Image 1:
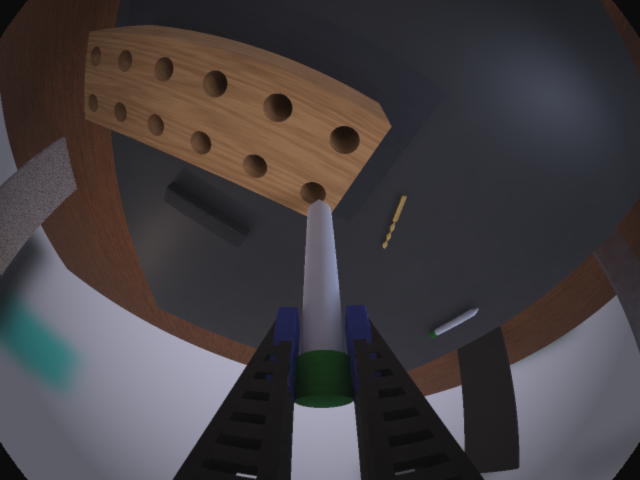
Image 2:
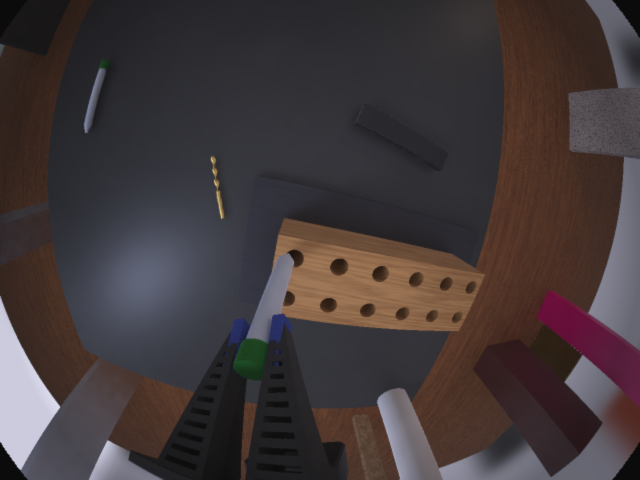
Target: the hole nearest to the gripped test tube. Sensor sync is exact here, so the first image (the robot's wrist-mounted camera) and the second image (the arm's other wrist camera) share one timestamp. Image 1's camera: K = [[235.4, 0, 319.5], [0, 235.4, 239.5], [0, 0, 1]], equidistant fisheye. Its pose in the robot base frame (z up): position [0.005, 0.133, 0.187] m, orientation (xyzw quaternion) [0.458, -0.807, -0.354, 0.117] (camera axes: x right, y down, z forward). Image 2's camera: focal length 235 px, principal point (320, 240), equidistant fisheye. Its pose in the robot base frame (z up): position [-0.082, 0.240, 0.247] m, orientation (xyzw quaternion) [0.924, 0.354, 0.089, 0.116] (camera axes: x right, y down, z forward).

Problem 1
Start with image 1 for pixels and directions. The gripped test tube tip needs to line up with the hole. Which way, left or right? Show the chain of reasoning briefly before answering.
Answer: Tip at (319, 202), hole at (312, 193)
Gap along the axis ≈ 1.3 mm
Pushed straight in, it lands at (319, 200)
Its miss has a component of 8.4 px right
Scale that way ≈ 1.75 px/mm
Offset = 8.4 / 1.75 = 4.8 mm
=> left
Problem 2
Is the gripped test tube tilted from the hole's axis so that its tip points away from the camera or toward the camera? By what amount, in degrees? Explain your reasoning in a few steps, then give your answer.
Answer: Tip at (319, 202)
50 mm back along its center line: (320, 261)
If it were straight, that would be at (302, 269)
The difference has a component of 10.7 px toward the camera
At about 1.57 px/mm, that's 10.7 / 1.57 = 6.8 mm
Its tail end leans asin(6.8 / 50) = 8° that way, so its tip points away from the camera
=> away, 8°
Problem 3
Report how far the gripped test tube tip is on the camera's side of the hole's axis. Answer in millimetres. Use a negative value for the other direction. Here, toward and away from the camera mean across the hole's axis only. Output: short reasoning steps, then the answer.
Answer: Image 1: tip at (319, 202), hole at (312, 193)
Image 2: tip at (287, 255), hole at (294, 258)
Let g be the gap along the axis, d the offset away from image 1's camera, and s the offset to the right in image 1
s ≈ 4.8 mm
In image 1 it looks 3.6 mm out along the axis: 0.55 g + 0.84 d - 0.03 s = 3.6
In image 2 it looks -2.5 mm out along the axis: 0.35 g - 0.93 d + 0.09 s = -2.5
Solving: g = 1.3 mm, d = 3.6 mm
=> -3.6
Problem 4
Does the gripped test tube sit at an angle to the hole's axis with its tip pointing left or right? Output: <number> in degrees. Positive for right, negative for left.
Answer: -7
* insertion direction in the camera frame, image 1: [0.13, -0.68, 0.72]
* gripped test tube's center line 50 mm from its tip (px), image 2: (274, 294)
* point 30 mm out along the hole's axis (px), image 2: (293, 274)
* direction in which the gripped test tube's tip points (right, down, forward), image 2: [0.04, -0.41, 0.91]
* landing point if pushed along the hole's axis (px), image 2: (287, 254)
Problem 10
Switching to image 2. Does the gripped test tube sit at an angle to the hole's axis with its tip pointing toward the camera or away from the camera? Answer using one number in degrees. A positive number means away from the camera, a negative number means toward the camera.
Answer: -9
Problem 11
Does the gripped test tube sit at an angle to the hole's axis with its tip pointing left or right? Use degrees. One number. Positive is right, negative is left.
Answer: 6
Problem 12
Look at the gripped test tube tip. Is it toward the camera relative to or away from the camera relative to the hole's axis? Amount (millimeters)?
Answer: toward, 3.0 mm
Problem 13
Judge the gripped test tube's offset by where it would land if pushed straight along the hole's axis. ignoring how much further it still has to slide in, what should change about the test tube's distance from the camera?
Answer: make it farther
